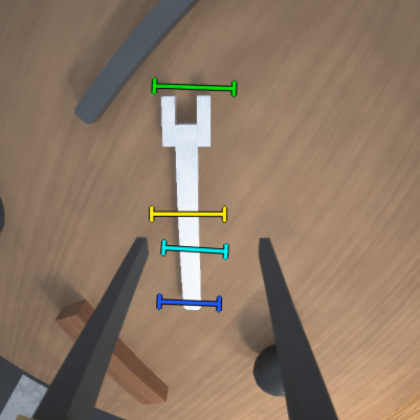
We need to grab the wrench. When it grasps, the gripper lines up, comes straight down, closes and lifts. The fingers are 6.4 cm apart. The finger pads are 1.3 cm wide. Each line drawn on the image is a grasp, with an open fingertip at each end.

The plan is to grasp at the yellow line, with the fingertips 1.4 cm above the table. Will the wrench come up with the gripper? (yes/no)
no
